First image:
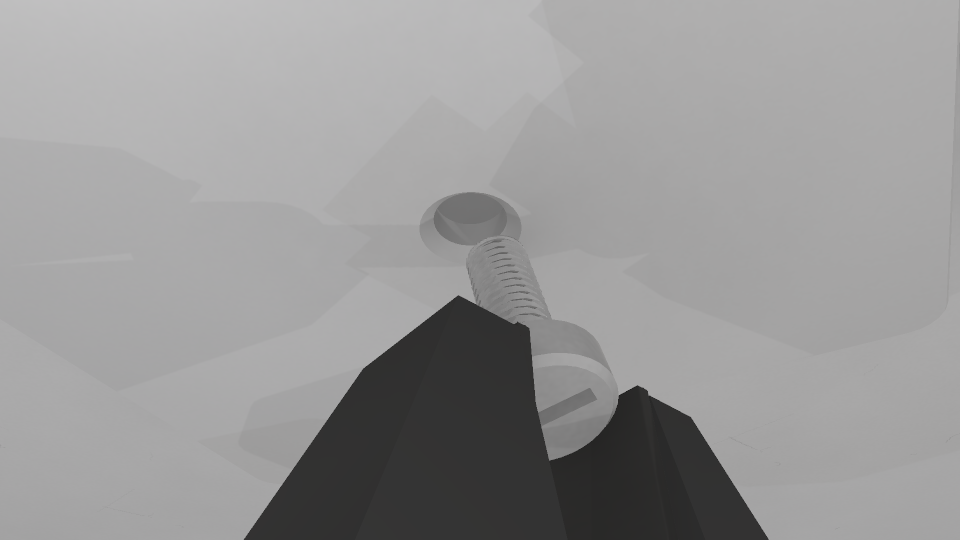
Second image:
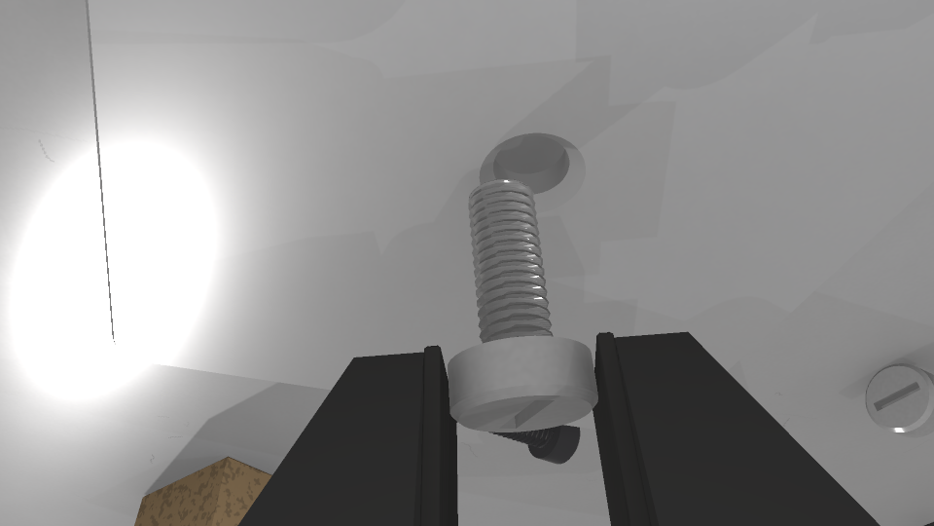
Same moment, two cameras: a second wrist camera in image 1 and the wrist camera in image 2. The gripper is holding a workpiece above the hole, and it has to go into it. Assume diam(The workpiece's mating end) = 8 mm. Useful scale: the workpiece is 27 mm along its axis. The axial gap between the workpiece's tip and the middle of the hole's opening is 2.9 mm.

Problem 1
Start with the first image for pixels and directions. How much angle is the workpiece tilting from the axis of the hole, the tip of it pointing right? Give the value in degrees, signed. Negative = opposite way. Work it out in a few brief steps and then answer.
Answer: Tip at x=496, y=259
20 mm back along its center line: x=530, y=369
If it were straight, that would be at x=502, y=396
The difference has a component of 28.1 px right
At about 9.42 px/mm, that's 28.1 / 9.42 = 3.0 mm
Its back end leans asin(3.0 / 20) = 9° that way, so its tip points left
So: -9
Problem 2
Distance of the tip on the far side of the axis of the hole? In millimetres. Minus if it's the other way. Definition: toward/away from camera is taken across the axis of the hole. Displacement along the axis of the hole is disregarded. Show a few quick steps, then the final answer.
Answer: The first image: tip at x=496, y=259, hole at x=470, y=230
The second image: tip at x=500, y=196, hole at x=532, y=175
Let g be the gap along the axis, d the offset away from the first image's camera, and s the offset to the right in the first image
s ≈ 3.2 mm
In the first image it looks 3.8 mm out along the axis: 0.71 g + 0.7 d - 0.02 s = 3.8
In the second image it looks 1.9 mm out along the axis: 0.66 g - 0.58 d + 0.47 s = 1.9
Solving: g = 2.9 mm, d = 2.6 mm
So: +2.6
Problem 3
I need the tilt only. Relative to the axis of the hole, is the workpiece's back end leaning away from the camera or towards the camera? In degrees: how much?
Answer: 12 degrees towards
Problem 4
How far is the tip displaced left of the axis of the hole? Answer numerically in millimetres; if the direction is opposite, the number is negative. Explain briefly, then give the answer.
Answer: Tip at x=496, y=259, hole at x=470, y=230
Gap along the axis ≈ 2.9 mm
Pushed straight in, it lands at x=495, y=243
Its miss has a component of 24.7 px right
Scale that way ≈ 7.82 px/mm
Offset = 24.7 / 7.82 = 3.2 mm
So: -3.2
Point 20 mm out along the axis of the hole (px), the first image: x=472, y=362
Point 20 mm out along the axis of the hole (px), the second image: x=548, y=305
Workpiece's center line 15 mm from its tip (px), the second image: x=513, y=311
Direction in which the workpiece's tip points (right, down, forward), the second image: [-0.07, -0.88, 0.46]
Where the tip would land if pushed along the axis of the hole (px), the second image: x=499, y=180
